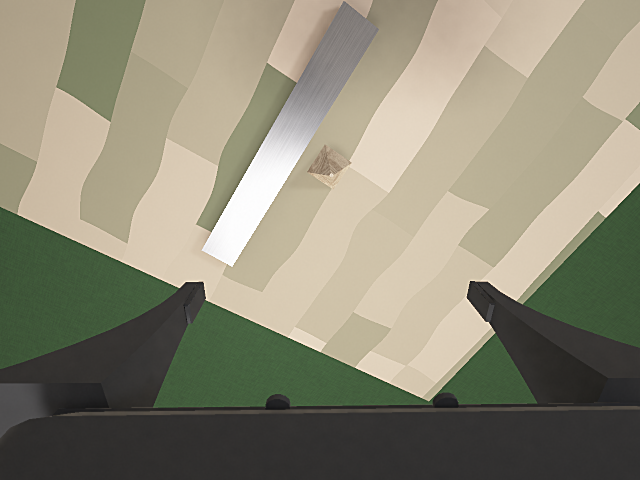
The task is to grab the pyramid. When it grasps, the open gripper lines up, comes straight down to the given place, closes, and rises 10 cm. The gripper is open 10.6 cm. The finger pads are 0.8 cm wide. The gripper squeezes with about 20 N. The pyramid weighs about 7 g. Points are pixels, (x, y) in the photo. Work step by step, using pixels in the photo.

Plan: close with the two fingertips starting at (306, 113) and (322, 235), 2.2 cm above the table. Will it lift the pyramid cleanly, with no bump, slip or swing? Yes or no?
Way in: clear.
Between the pads: nothing. They close 0.1 cm to the side of it.
Answer: No
